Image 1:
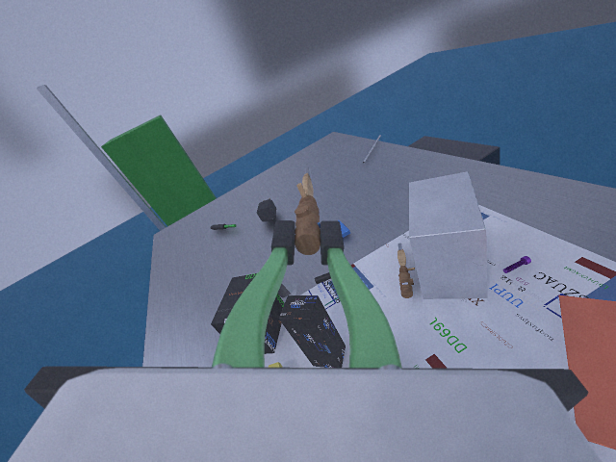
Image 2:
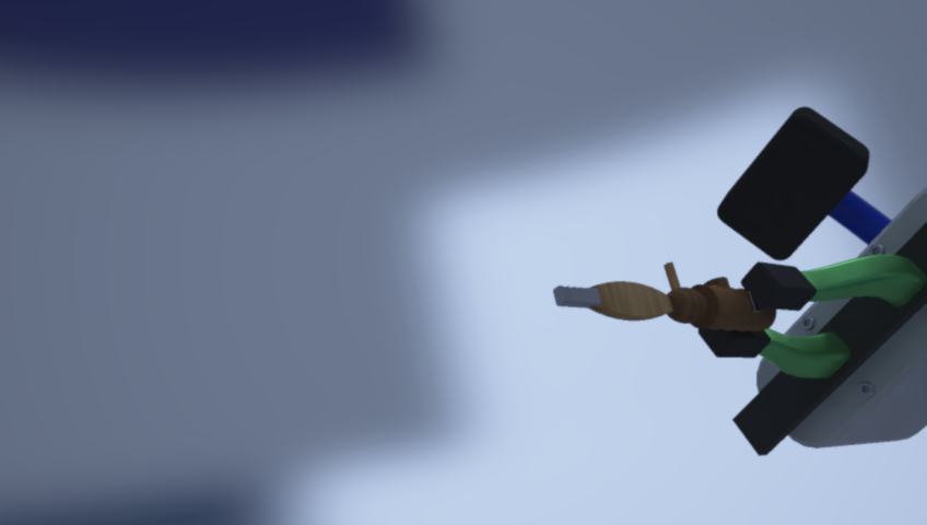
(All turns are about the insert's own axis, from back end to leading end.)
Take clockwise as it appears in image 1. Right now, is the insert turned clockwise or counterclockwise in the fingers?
counterclockwise

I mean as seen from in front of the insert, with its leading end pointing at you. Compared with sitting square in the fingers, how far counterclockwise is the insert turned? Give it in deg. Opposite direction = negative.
-22

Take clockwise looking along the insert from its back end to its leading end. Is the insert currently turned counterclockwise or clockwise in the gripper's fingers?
counterclockwise

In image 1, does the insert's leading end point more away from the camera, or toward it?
away
